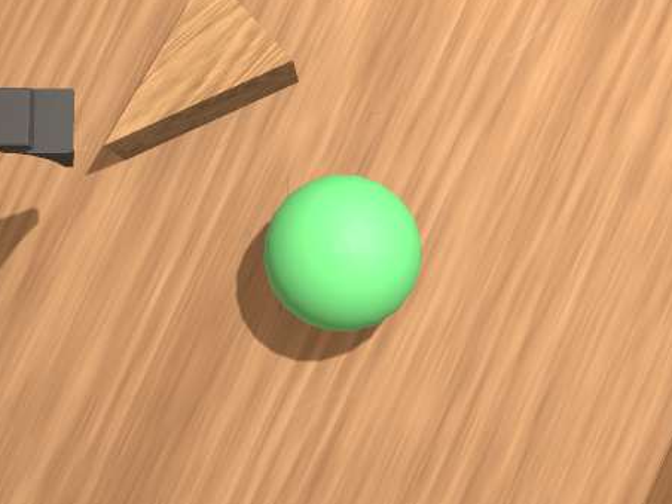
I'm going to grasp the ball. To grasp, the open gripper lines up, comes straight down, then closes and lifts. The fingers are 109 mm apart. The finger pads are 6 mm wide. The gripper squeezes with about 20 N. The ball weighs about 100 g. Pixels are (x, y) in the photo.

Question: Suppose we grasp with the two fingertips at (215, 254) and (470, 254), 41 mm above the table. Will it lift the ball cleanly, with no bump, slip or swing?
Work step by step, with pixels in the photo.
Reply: Way in: clear.
The fingers overlap it by 27 mm from their tips.
Width at the pads: 65 mm
Once gripped, the pads press on it about 10° from head-on.
Weight: about 100 g
Center of mass: (342, 252), 2 mm horizontally from the middle of where it's gripped
The pads can hold that.
Answer: Yes.
